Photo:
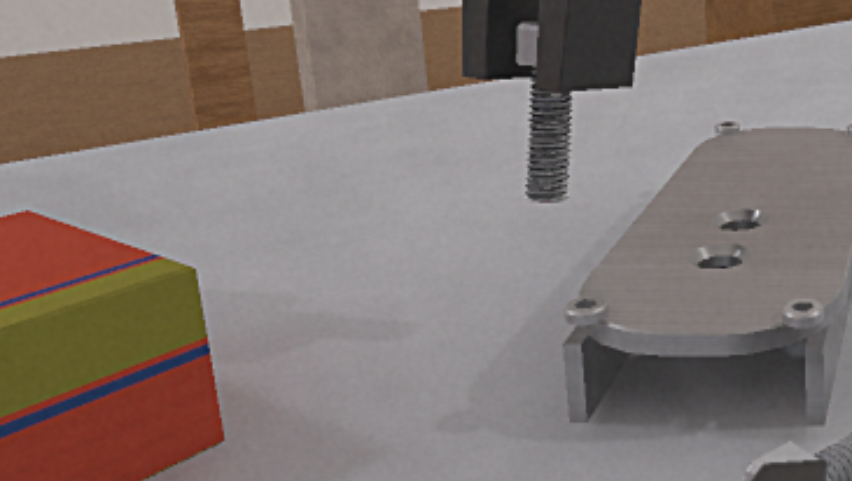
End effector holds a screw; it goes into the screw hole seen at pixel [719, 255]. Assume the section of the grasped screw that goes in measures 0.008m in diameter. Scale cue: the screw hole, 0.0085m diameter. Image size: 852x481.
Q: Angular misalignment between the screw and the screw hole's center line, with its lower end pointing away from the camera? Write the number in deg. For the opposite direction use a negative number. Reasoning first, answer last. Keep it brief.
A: If it were straight, the screw would be seen about 71° from end-on
It's seen about 77° from end-on
Its tail end leans 77 - 71 = 6° away from the camera, so its lower end points towards the camera
Final answer: -6
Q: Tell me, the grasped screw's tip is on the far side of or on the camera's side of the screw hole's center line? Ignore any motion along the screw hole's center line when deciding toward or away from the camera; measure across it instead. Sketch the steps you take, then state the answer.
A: Lower end at (546, 199), screw hole at (719, 255)
Gap along the axis ≈ 8.8 mm
Pushed straight in, it lands at (550, 242)
Its miss has a component of 32.3 px away from the camera
Scale that way ≈ 1.98 px/mm
Offset = 32.3 / 1.98 = 16.3 mm
Final answer: far side
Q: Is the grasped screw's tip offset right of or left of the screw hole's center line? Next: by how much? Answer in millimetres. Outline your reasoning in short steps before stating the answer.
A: Lower end at (546, 199), screw hole at (719, 255)
Gap along the axis ≈ 8.8 mm
Pushed straight in, it lands at (550, 242)
Its miss has a component of 168.4 px left
Scale that way ≈ 5.47 px/mm
Offset = 168.4 / 5.47 = 30.8 mm
Final answer: left, 30.8 mm
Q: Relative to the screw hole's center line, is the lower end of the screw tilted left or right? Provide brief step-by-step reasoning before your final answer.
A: Lower end at (546, 199)
10 mm back along its center line: (549, 148)
If it were straight, that would be at (542, 149)
The difference has a component of 6.1 px right
At about 5.61 px/mm, that's 6.1 / 5.61 = 1.1 mm
Its tail end leans asin(1.1 / 10) = 6° that way, so its lower end points left
Final answer: left
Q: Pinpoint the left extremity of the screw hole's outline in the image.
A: (696, 258)
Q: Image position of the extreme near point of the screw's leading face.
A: (545, 203)
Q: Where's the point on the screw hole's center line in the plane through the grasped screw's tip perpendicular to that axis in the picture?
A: (717, 211)
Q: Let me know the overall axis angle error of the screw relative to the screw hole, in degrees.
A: 9°
